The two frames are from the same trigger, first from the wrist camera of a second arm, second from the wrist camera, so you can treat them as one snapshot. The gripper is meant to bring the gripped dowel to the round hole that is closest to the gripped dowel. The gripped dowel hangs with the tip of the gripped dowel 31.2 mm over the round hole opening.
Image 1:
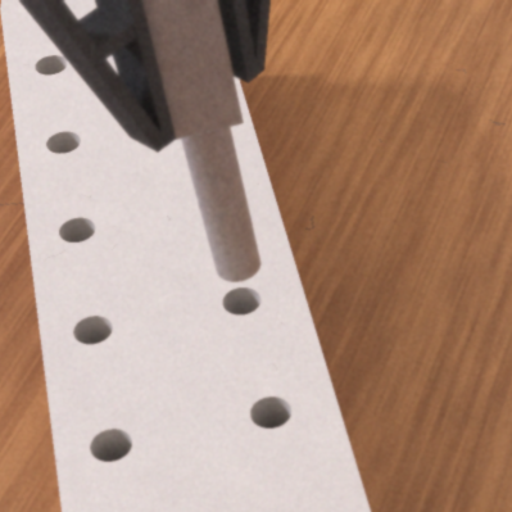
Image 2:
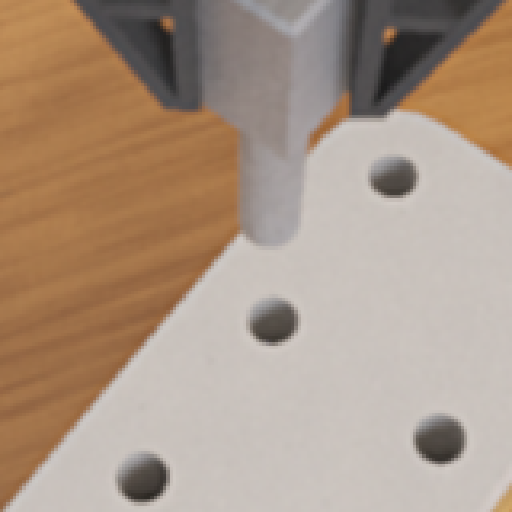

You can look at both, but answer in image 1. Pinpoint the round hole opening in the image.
(270, 412)
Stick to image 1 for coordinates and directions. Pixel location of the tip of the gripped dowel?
(238, 265)
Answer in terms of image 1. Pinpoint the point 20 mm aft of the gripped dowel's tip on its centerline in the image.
(210, 151)
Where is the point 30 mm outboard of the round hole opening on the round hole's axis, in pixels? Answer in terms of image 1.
(252, 274)
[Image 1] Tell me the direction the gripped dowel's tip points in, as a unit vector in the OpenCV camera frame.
[0.11, 0.59, 0.80]
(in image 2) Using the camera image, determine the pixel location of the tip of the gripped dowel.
(269, 220)
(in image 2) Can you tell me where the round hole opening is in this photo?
(272, 320)
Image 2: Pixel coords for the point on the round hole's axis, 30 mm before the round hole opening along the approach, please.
(263, 209)
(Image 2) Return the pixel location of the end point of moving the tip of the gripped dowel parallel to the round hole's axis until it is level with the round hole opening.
(278, 334)
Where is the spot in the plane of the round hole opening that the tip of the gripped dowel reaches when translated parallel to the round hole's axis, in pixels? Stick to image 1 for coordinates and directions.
(259, 409)
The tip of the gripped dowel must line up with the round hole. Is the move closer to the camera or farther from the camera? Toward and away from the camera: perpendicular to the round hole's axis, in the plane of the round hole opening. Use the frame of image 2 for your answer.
Farther
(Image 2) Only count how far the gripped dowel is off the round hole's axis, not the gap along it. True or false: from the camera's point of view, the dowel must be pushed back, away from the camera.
True
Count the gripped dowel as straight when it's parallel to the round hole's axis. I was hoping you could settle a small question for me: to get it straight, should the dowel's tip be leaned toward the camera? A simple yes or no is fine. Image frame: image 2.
Yes
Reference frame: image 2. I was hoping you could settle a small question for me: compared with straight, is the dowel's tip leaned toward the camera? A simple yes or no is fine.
No
